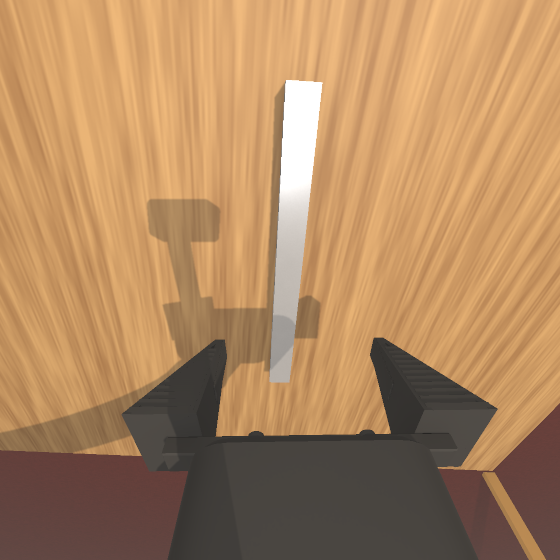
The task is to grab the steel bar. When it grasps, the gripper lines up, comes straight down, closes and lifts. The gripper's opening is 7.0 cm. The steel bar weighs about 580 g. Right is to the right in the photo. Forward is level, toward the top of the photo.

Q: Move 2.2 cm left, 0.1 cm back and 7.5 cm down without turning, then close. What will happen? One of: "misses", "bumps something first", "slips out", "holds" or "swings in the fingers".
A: holds
